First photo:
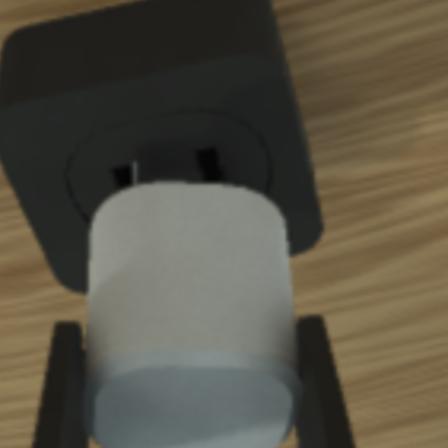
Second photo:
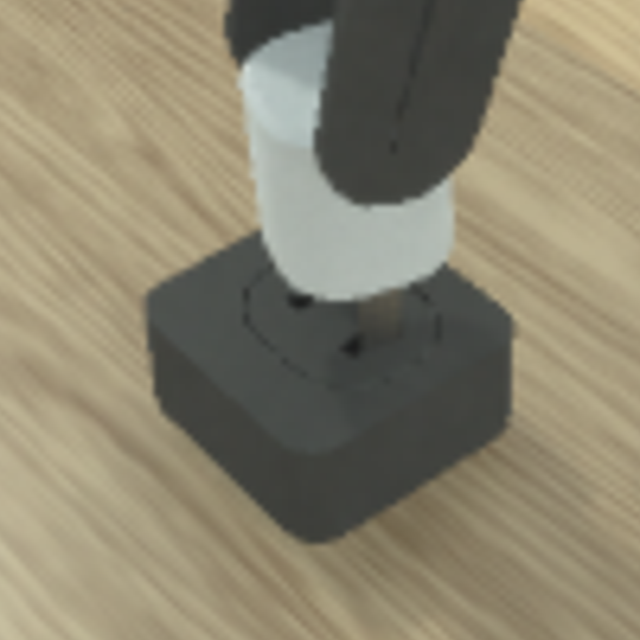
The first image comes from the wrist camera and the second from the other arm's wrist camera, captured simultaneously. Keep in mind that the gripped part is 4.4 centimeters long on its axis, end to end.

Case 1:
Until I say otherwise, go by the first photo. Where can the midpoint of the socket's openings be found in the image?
(169, 178)
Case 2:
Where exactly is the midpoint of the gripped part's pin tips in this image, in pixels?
(184, 163)
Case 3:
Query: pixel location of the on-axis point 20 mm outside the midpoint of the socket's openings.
(173, 276)
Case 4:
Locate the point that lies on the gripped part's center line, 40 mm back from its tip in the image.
(191, 389)
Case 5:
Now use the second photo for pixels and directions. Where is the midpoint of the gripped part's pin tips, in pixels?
(365, 316)
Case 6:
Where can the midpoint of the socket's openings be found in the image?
(339, 315)
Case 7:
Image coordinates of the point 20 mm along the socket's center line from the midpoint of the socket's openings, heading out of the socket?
(335, 211)
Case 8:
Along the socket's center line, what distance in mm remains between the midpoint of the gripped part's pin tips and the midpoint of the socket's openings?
0 mm
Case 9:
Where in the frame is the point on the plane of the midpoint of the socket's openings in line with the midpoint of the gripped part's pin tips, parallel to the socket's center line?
(365, 318)
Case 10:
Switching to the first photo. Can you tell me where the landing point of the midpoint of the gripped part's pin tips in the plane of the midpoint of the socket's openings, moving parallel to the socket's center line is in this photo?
(184, 161)
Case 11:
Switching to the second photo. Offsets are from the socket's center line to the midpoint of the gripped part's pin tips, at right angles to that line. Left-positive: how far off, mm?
-4 mm
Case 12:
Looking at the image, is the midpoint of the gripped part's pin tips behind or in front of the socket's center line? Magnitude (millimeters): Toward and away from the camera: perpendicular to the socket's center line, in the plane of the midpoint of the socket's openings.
in front, 1 mm
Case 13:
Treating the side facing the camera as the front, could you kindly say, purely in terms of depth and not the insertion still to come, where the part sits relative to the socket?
In front of it
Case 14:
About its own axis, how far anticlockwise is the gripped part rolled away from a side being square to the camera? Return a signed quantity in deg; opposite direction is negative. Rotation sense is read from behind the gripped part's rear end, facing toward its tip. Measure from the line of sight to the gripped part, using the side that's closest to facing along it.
16
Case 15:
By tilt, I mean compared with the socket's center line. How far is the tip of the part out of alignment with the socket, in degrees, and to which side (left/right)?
3 degrees, right
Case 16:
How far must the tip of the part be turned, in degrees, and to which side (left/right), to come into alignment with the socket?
3 degrees, left
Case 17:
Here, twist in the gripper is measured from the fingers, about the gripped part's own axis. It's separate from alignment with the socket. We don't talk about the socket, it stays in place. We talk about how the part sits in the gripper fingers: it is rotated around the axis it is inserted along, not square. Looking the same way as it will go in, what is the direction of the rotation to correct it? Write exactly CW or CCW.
CCW
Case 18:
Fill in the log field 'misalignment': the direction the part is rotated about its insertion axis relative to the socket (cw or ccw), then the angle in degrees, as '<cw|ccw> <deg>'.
cw 19
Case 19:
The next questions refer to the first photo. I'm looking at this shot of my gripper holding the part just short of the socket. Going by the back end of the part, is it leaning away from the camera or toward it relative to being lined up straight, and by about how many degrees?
Away from the camera, 3°
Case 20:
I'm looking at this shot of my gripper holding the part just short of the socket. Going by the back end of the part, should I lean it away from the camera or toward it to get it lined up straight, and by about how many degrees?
Toward the camera, 3°
